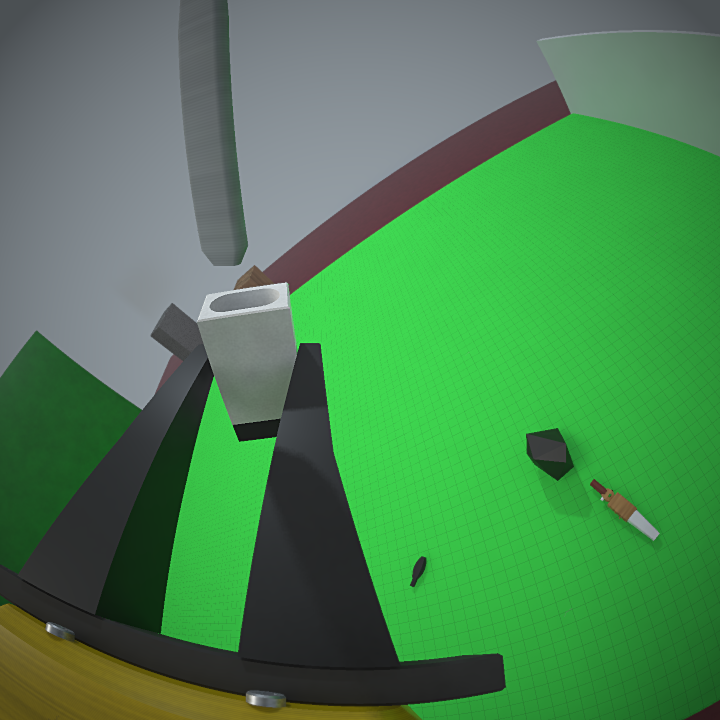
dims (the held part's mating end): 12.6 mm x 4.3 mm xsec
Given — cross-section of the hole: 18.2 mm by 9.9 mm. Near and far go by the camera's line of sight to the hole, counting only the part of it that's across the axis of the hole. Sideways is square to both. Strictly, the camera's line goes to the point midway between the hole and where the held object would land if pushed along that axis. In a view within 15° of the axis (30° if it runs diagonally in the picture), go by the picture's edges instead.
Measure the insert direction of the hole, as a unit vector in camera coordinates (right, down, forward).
[0.02, 0.79, 0.61]
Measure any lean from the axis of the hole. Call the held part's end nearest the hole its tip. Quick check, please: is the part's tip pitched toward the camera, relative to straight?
Yes
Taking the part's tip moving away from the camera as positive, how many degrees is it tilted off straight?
-4.3°
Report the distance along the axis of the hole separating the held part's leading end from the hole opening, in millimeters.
11.1 mm
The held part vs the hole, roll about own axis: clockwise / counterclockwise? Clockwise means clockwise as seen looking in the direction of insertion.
Clockwise
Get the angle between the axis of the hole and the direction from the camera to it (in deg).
64.4°
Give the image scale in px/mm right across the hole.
4.0
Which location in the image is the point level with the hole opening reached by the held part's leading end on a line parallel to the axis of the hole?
(235, 306)
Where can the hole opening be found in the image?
(244, 299)
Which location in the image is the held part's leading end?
(227, 264)
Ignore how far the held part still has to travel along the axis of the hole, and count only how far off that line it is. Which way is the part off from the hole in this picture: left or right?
left
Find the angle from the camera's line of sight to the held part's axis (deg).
74.8°
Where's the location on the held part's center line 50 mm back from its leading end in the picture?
(203, 49)
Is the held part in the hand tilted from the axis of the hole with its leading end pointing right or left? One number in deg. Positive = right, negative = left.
-0.7
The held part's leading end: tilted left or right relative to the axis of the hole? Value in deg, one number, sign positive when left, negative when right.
0.7
